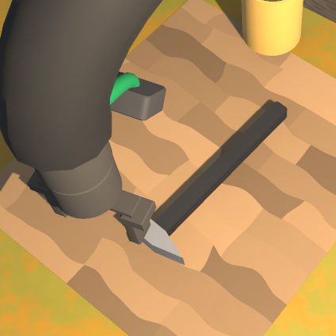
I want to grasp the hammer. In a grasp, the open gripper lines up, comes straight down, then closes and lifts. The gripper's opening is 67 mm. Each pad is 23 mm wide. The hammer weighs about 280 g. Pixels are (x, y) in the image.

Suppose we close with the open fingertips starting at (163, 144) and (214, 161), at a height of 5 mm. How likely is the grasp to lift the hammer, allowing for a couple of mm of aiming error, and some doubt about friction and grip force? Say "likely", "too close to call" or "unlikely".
unlikely
